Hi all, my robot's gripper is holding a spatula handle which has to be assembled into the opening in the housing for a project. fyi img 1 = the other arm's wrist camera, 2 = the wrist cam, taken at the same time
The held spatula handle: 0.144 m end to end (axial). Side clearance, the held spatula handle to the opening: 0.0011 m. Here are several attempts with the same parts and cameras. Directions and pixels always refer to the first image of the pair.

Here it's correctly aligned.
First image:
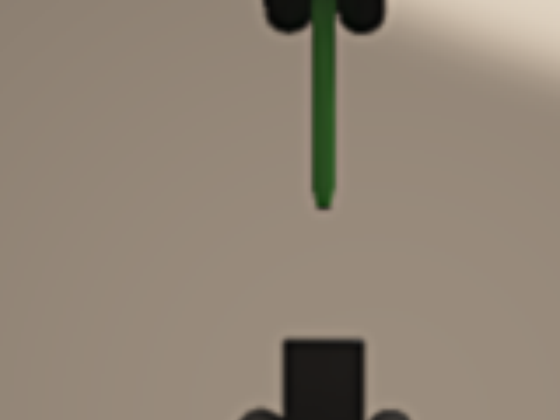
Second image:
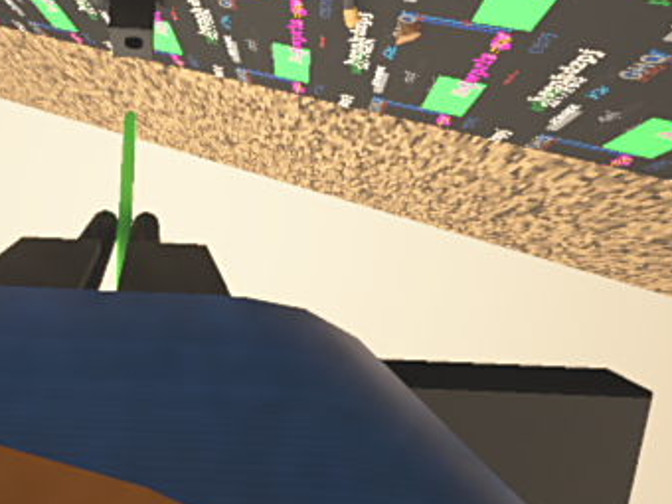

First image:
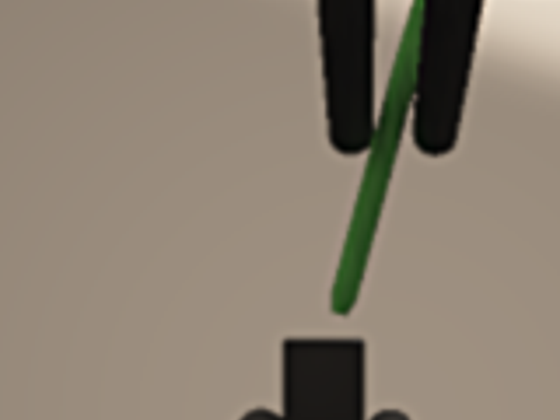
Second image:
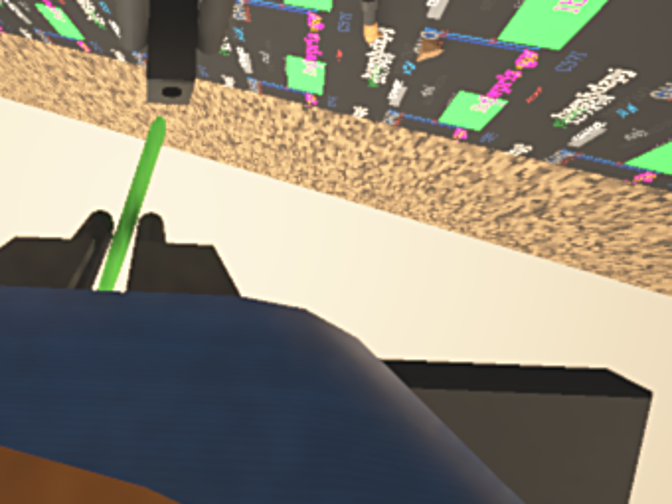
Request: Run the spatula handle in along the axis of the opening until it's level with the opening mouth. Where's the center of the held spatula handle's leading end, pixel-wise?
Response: (338, 341)
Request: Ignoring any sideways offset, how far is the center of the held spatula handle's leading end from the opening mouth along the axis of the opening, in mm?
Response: 5.9 mm

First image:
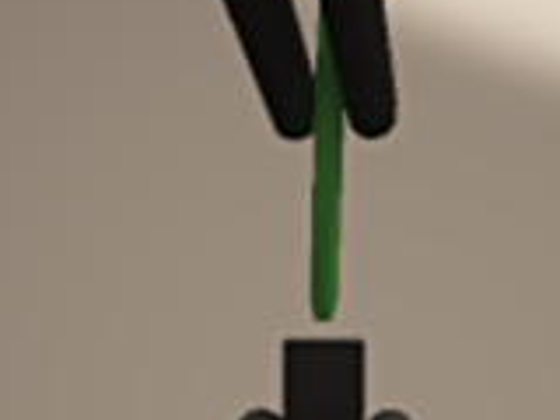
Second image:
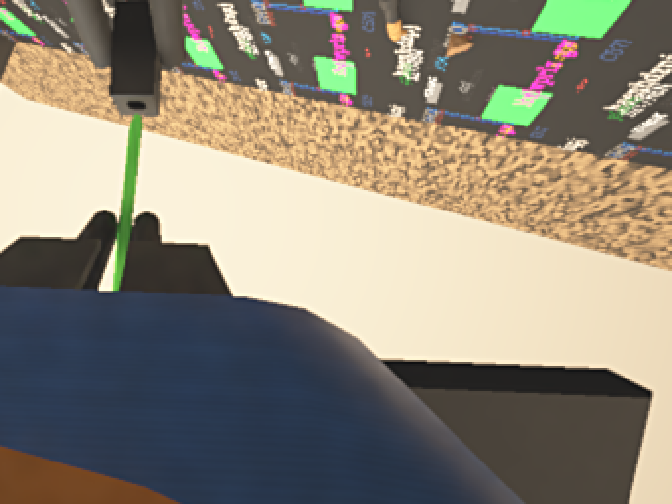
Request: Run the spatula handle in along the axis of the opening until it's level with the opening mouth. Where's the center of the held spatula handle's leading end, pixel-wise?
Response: (323, 340)
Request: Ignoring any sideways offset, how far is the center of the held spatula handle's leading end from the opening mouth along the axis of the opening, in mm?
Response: 3.8 mm

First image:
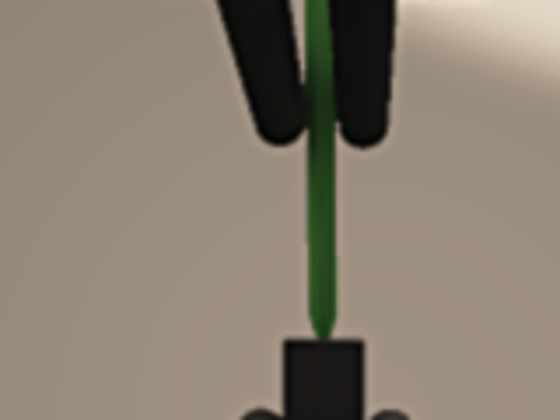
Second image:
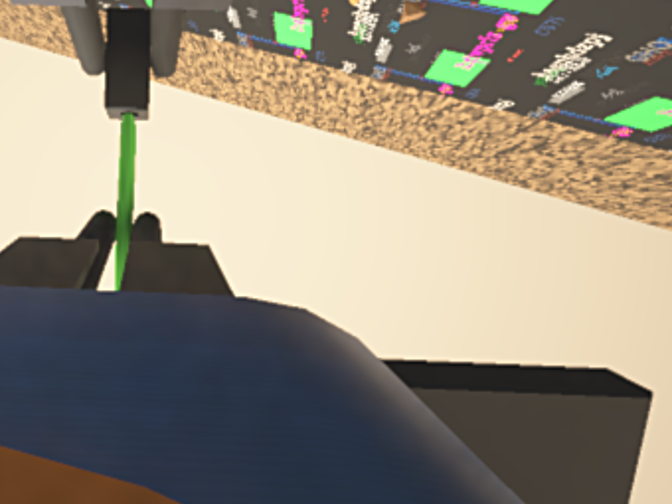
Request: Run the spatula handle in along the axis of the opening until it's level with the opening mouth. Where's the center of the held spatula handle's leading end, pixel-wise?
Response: (322, 339)
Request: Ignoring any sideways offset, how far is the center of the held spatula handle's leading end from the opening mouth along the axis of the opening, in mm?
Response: 0.8 mm

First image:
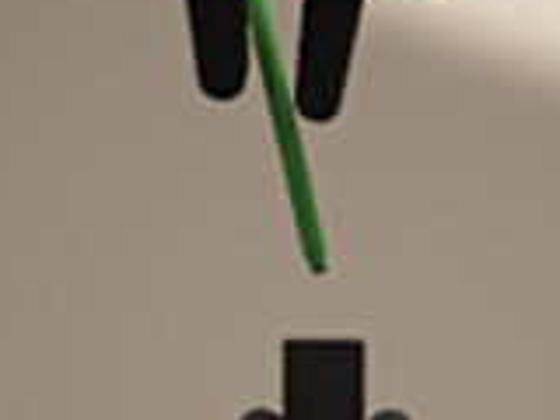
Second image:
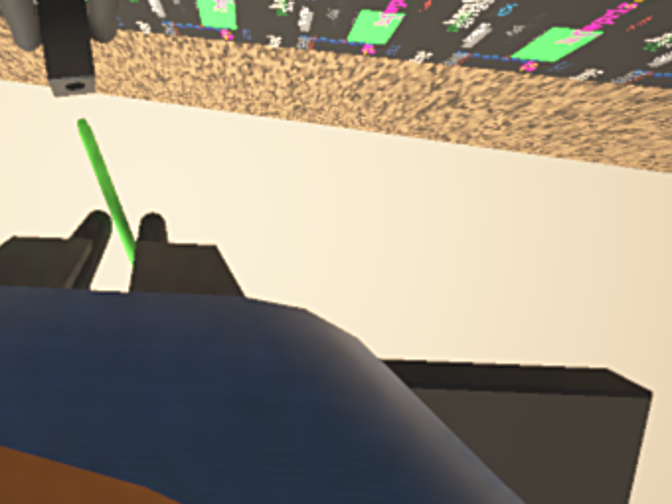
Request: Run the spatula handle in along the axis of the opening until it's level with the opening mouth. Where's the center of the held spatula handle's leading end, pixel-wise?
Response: (319, 338)
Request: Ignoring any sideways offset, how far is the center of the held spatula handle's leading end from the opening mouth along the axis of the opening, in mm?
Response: 13.1 mm
